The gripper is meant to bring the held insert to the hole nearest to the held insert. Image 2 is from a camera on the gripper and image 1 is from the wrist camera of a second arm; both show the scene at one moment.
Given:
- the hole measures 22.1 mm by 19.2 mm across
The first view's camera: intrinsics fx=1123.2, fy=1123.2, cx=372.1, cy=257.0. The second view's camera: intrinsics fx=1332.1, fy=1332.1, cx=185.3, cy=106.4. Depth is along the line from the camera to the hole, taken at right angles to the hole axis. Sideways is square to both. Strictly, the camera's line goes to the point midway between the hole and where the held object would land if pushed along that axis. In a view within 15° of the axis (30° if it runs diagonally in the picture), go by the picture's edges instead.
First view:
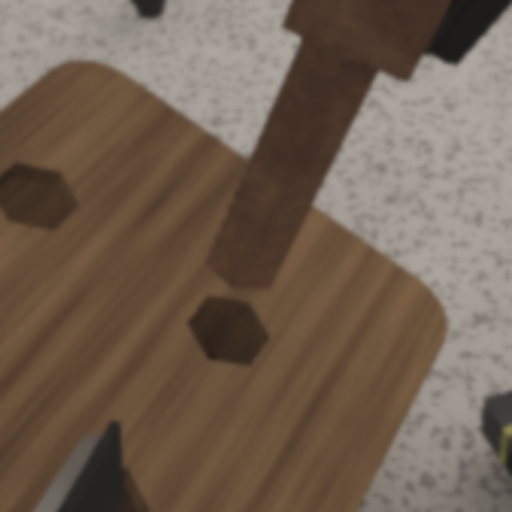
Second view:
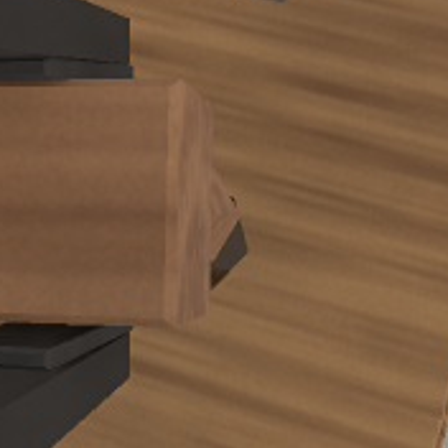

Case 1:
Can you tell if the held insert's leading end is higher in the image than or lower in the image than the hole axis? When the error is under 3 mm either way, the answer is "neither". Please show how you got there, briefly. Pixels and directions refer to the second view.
Tip at [188, 214], hole at [196, 236]
Gap along the axis ≈ 20.0 mm
Pushed straight in, it lands at [217, 210]
Its miss has a component of 22.2 px up in the image
Scale that way ≈ 5.08 px/mm
Offset = 22.2 / 5.08 = 4.4 mm
So: Higher
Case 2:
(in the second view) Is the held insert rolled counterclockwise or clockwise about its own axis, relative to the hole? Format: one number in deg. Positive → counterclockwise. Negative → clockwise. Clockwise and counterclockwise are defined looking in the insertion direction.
14
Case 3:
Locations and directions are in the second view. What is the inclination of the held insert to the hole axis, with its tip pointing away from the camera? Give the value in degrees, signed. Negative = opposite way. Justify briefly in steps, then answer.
If it were straight, the held insert would be seen about 17° from end-on
It's seen about 8° from end-on
Its back end leans 17 - 8 = 9° towards the camera, so its tip points away from the camera
So: 9
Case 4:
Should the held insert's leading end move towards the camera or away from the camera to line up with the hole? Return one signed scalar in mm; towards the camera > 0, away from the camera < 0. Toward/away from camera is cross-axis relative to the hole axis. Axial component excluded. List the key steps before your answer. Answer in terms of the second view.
The second view: tip at [188, 214], hole at [196, 236]
The first view: tip at [241, 263], hole at [229, 330]
Let g be the gap along the axis, d the offset away from the second view's camera, and s the offset downward in the second view
s ≈ -4.4 mm
In the second view it looks 0.4 mm out along the axis: 0.28 g + 0.96 d + 0.03 s = 0.4
In the first view it looks 14.9 mm out along the axis: 0.62 g - 0.72 d + 0.31 s = 14.9
Solving: g = 20.1 mm, d = -5.3 mm
So: -5.3
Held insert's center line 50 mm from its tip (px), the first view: [316, 102]
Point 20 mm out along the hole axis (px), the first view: [257, 286]
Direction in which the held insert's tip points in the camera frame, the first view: [-0.39, 0.69, 0.61]
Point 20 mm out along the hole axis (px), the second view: [166, 243]
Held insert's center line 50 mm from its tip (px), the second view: [139, 209]
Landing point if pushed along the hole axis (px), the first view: [214, 308]
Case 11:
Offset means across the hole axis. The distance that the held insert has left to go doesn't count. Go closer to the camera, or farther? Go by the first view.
Closer.
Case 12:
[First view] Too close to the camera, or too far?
Too far.
